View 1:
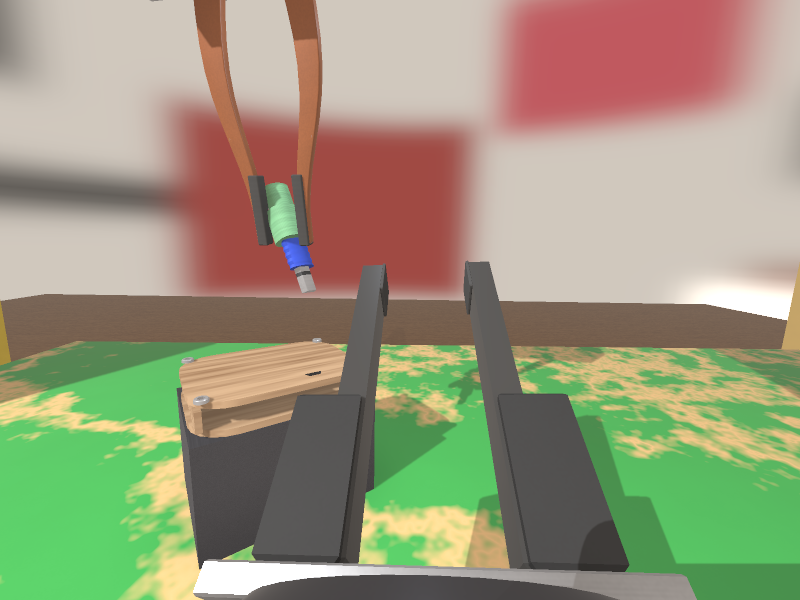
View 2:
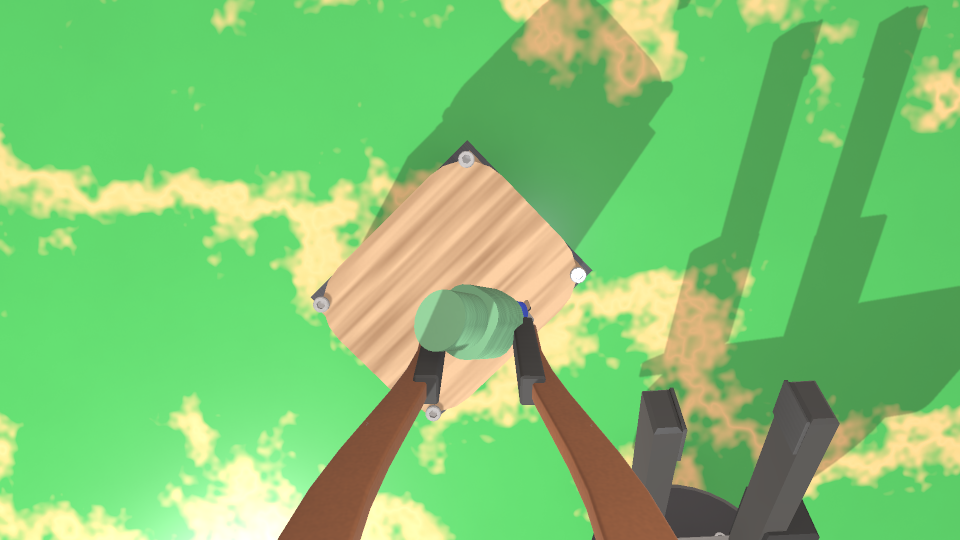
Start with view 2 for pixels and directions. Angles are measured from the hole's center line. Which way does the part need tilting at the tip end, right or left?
Left
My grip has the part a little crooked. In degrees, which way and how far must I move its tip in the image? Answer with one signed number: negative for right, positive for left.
23°
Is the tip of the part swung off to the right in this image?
Yes.
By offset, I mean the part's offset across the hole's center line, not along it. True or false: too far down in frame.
False
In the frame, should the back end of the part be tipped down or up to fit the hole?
down
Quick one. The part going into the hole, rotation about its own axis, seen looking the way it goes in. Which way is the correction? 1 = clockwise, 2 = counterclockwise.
1
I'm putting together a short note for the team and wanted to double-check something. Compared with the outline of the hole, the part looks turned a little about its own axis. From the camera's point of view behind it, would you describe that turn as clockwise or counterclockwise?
Counterclockwise
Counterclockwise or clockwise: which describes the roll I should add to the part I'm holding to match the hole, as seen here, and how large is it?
Clockwise, 17°.
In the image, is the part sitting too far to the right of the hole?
No
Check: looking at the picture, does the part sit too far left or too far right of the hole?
Too far left
